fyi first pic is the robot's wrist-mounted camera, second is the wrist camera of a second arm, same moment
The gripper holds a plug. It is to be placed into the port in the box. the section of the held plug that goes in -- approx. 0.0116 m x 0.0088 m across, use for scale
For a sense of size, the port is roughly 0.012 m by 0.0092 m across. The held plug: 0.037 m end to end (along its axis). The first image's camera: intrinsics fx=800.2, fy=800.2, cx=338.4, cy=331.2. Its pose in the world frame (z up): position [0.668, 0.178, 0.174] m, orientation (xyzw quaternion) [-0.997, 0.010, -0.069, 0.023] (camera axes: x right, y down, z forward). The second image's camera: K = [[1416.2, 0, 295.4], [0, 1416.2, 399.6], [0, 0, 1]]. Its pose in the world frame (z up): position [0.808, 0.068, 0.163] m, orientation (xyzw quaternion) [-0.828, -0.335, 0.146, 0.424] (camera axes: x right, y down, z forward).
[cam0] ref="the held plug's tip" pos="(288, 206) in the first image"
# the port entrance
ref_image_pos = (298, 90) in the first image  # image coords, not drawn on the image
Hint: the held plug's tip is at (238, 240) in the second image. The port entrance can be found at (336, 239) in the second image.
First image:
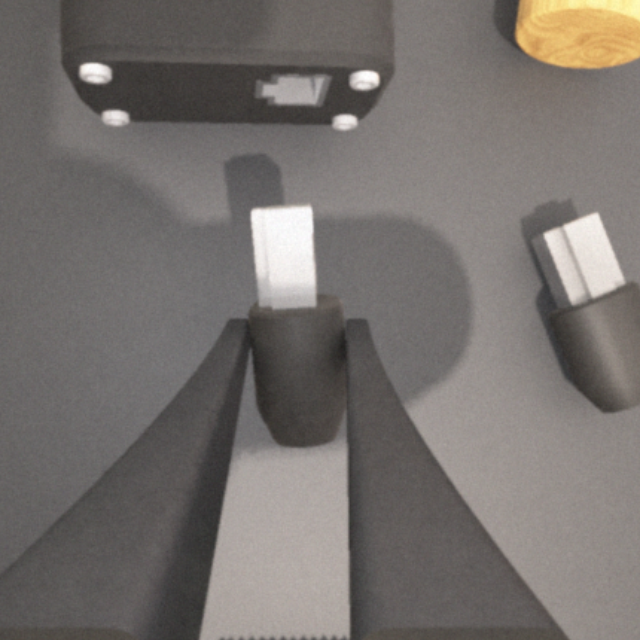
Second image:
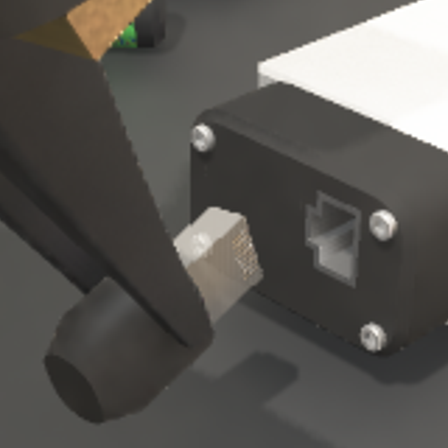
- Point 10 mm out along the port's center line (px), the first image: (299, 151)
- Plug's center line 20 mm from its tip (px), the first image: (298, 334)
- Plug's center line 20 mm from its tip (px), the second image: (152, 319)
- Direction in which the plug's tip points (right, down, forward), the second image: [0.61, -0.62, 0.48]
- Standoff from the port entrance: 20 mm
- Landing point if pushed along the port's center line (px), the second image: (327, 197)
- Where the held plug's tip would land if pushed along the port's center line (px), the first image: (285, 75)
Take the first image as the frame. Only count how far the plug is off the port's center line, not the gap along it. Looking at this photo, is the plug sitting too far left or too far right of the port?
It's sitting too far left.
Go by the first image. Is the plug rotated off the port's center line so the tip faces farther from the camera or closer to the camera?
Closer
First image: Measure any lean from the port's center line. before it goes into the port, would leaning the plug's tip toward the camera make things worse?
yes
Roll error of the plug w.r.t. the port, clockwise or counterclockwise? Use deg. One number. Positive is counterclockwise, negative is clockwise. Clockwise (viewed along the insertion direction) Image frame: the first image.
+8
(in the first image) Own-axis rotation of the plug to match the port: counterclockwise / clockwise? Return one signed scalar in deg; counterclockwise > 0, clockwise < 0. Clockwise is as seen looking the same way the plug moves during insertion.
-8
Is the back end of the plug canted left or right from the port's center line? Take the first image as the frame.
Right
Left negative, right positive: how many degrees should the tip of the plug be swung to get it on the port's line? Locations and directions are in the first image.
3°
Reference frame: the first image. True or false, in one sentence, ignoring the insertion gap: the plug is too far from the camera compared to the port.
False, it is not too far from the camera.
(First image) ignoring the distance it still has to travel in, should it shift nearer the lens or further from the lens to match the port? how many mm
further from the lens, 7 mm
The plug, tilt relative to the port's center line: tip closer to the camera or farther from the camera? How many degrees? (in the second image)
6° closer
